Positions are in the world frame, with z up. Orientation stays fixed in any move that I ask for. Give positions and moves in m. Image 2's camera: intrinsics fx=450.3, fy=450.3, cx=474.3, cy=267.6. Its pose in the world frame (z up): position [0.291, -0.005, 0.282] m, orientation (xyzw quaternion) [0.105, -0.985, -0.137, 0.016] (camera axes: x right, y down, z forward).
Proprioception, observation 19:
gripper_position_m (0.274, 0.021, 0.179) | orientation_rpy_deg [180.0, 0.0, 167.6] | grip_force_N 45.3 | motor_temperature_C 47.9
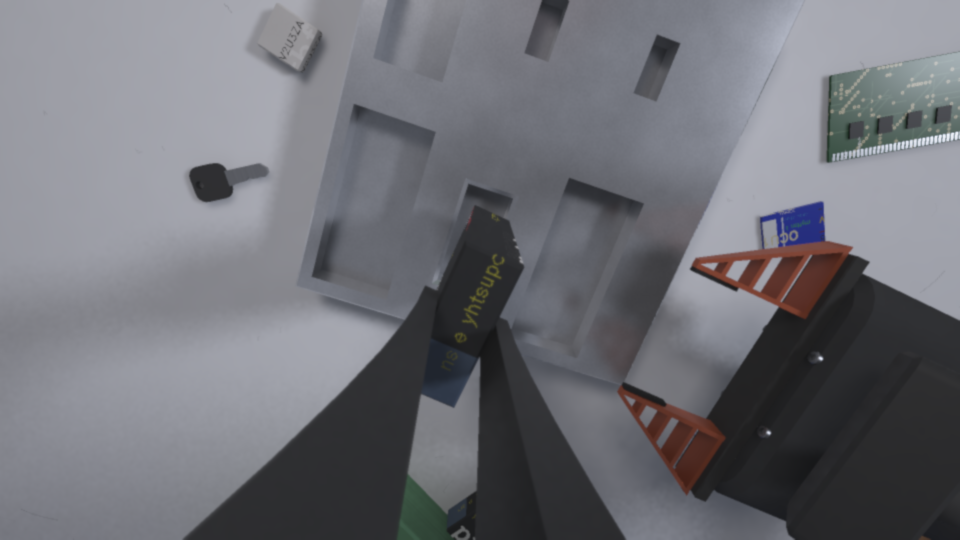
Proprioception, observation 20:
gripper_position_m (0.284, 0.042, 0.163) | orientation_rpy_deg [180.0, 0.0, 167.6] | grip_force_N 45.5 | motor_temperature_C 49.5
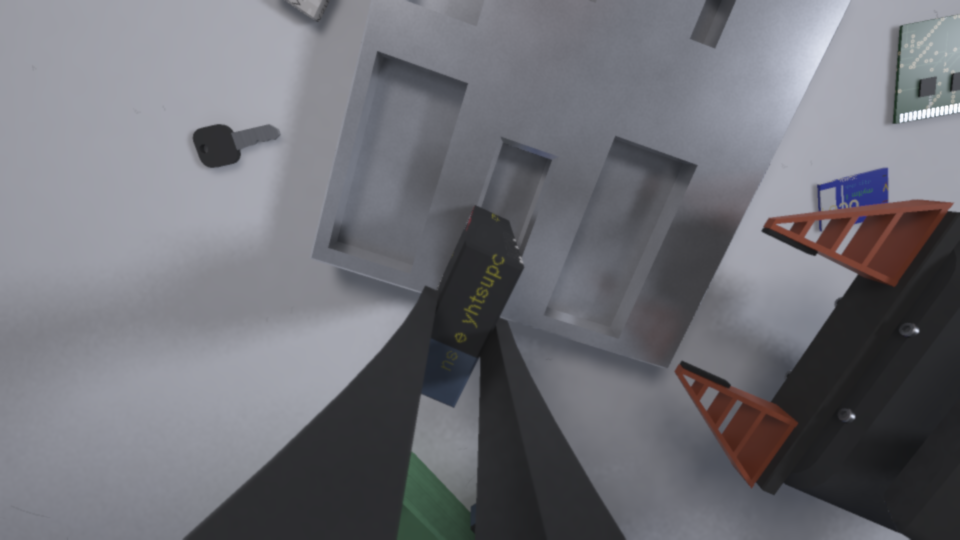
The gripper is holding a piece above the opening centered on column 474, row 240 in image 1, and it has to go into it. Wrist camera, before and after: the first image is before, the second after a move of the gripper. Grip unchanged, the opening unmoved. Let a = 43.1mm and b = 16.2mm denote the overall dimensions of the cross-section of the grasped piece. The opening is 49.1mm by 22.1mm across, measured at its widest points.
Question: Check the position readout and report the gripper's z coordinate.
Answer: 0.163

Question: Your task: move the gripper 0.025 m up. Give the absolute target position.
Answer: (0.284, 0.042, 0.188)

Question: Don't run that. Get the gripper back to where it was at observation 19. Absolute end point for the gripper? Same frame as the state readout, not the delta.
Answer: (0.274, 0.021, 0.179)

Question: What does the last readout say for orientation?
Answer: [180.0, 0.0, 167.6]
